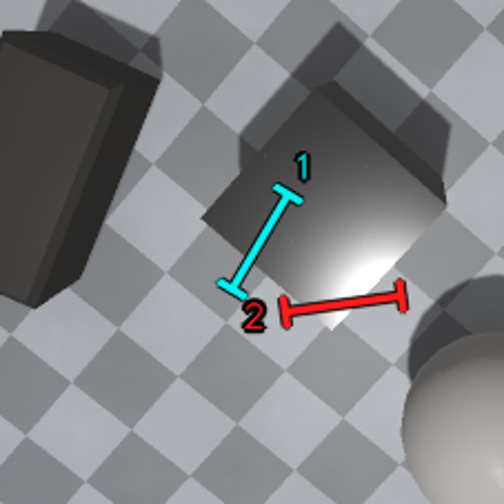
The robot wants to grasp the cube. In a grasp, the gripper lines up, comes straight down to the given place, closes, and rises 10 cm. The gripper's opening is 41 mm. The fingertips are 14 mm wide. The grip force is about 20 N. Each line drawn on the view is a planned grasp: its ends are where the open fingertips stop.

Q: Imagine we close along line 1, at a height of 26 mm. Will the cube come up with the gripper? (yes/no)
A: no
